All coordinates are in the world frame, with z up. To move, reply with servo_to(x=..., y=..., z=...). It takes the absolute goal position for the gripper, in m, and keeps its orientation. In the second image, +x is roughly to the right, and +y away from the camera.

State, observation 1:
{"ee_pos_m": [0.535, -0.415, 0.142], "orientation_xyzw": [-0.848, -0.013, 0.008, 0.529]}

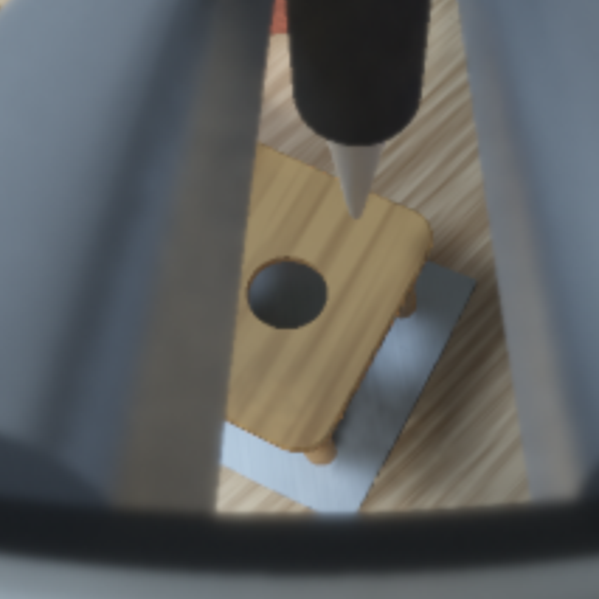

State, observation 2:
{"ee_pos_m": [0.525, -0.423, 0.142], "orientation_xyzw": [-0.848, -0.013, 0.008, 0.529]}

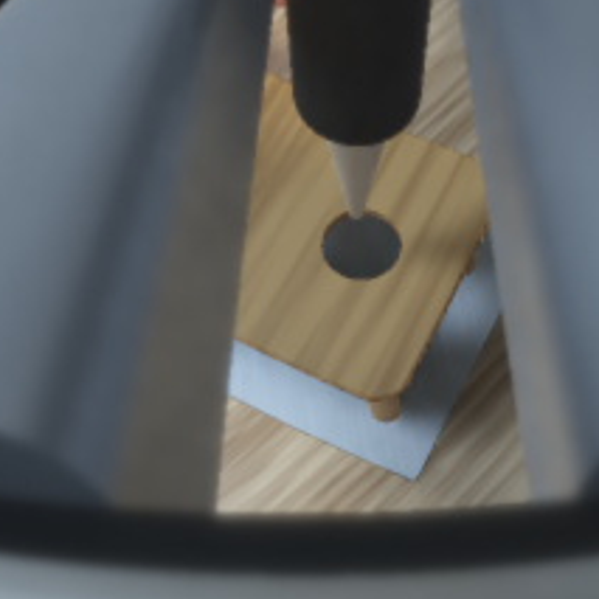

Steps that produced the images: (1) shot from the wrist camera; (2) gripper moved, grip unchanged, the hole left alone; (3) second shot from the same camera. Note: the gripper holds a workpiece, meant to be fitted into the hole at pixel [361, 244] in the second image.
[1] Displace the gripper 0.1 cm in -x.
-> servo_to(x=0.524, y=-0.423, z=0.142)
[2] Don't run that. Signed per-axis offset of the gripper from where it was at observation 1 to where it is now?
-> [-0.010, -0.008, 0.000]
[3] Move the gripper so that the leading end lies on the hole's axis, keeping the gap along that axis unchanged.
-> servo_to(x=0.525, y=-0.421, z=0.142)
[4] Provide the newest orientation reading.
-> [-0.848, -0.013, 0.008, 0.529]
